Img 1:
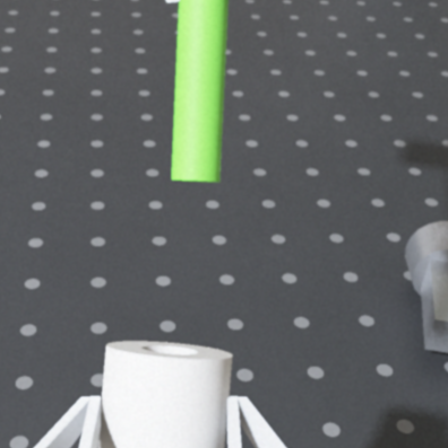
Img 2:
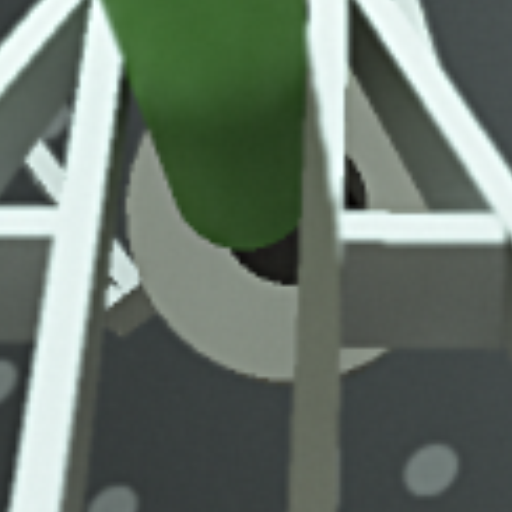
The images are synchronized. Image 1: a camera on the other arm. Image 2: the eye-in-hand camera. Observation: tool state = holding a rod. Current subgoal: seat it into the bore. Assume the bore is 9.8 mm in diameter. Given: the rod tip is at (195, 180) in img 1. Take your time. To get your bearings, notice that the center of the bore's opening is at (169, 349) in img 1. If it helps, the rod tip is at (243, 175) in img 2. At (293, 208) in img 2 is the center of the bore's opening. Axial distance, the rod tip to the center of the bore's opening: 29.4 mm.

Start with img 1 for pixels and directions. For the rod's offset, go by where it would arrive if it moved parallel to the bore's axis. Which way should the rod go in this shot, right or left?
It should go left.
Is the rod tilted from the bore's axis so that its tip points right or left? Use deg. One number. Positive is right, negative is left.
2
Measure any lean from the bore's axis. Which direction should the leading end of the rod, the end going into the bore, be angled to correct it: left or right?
left
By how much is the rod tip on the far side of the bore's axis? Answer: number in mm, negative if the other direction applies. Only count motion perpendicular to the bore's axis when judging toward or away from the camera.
-1
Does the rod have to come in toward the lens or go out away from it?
out
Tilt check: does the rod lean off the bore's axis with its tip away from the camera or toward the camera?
away
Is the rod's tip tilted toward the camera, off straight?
No.
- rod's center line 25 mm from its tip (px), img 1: (202, 32)
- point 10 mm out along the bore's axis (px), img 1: (174, 292)
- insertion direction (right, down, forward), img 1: [-0.09, 1.00, 0.02]
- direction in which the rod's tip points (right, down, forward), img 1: [-0.05, 1.00, 0.07]
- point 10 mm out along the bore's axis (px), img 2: (290, 196)
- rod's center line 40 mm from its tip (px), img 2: (213, 34)
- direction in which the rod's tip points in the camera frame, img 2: [-0.01, 0.35, 0.94]
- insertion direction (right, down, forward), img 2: [-0.02, 0.28, 0.96]
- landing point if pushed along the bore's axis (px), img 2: (257, 211)
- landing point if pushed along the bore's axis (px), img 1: (180, 351)
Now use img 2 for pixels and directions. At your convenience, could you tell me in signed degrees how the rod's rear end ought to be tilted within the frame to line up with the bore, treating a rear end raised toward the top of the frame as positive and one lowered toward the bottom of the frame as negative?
-4°
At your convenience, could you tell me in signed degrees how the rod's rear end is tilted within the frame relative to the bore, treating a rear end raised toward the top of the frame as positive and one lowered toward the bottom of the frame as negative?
+4°
